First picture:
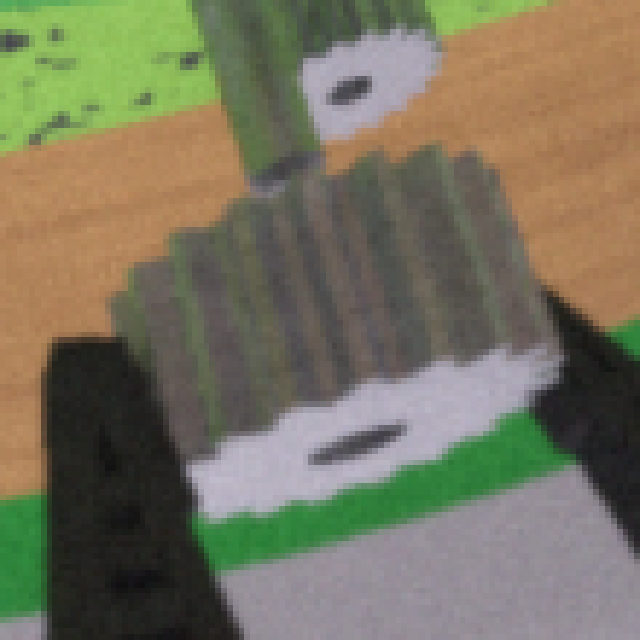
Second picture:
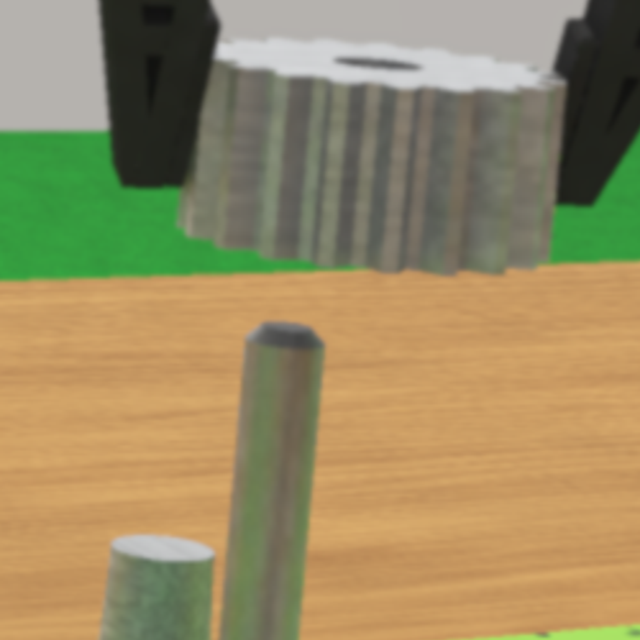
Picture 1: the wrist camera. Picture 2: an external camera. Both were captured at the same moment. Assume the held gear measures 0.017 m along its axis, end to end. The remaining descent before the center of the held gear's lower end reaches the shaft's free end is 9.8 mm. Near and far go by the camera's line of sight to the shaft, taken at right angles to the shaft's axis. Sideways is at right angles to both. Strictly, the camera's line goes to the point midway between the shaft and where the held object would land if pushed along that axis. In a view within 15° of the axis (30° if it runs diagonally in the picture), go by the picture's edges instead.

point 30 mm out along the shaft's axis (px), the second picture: (313, 24)
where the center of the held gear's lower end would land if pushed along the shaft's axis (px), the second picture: (352, 340)
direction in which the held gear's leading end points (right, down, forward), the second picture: [-0.07, 0.99, 0.13]
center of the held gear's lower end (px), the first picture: (305, 256)
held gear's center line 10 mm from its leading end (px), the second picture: (371, 139)

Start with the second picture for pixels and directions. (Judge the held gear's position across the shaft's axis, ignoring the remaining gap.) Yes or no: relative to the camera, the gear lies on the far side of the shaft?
No

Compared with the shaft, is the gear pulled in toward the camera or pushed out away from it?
Pulled in
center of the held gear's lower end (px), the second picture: (361, 241)
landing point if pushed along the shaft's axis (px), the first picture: (275, 158)
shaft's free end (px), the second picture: (286, 326)
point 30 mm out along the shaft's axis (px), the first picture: (377, 491)
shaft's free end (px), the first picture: (292, 188)
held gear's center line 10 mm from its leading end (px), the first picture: (336, 362)
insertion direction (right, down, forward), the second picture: [-0.07, 0.99, 0.13]

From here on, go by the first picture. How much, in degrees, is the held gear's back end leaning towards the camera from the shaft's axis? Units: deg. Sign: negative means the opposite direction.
0
